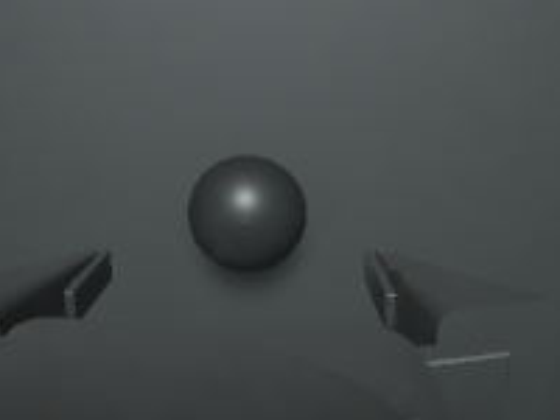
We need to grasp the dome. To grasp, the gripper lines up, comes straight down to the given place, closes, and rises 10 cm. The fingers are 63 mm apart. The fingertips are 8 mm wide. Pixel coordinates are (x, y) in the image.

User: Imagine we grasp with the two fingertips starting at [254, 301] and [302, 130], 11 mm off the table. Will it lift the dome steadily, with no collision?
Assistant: No.
